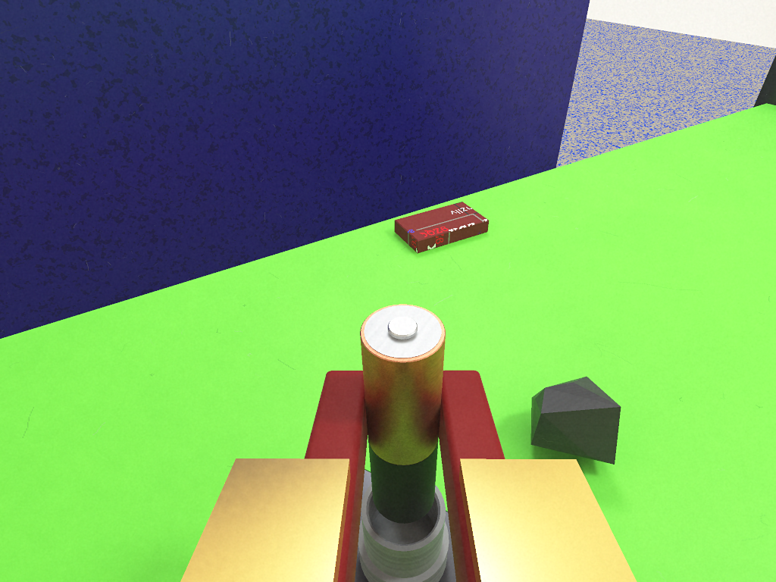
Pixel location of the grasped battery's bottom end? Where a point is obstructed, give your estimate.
(403, 493)
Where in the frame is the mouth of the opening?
(403, 507)
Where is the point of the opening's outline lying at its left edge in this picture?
(368, 507)
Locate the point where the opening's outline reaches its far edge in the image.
(403, 476)
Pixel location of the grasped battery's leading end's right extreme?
(434, 493)
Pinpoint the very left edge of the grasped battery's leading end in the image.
(372, 493)
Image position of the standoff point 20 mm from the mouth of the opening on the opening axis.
(403, 469)
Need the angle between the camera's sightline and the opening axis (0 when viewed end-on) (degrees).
28.5 degrees
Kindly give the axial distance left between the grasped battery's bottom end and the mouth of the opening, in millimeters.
5.8 mm
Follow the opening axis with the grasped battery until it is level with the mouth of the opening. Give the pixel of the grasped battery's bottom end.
(403, 503)
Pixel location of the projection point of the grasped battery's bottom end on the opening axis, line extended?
(403, 497)
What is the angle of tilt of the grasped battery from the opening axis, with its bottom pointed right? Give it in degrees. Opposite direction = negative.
+0.2
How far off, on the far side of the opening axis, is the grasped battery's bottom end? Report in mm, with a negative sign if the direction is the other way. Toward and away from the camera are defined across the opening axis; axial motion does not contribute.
+1.3
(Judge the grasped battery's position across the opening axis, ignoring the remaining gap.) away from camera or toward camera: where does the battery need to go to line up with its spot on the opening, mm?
toward camera, 1.3 mm
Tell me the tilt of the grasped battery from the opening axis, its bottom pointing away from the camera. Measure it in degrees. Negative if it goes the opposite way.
+0.3
